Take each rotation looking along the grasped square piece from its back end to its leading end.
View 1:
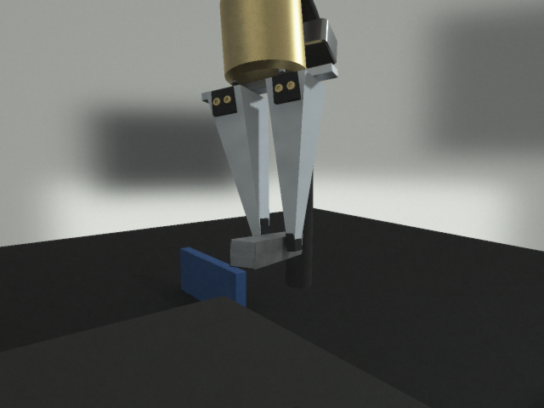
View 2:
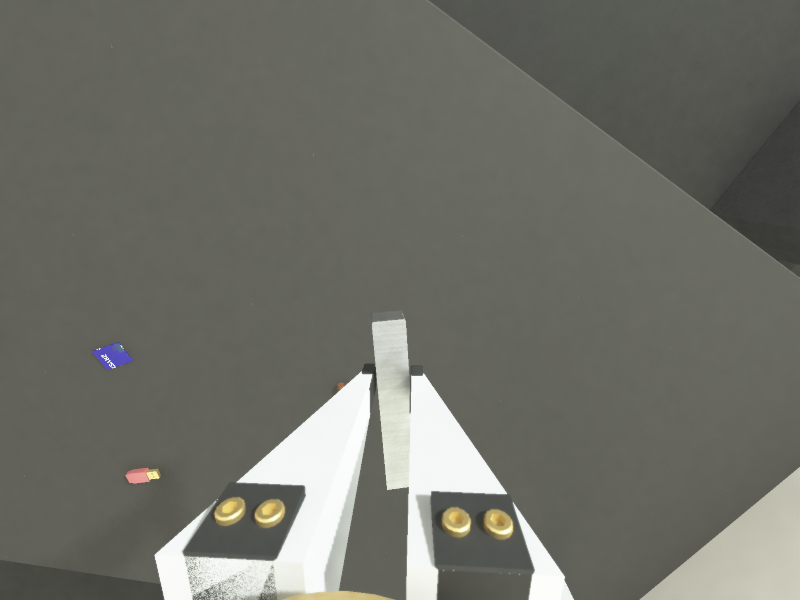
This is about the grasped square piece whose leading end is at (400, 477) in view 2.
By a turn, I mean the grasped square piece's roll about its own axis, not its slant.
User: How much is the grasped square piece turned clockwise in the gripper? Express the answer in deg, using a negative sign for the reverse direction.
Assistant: -8.5
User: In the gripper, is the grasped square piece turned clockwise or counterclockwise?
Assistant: counterclockwise
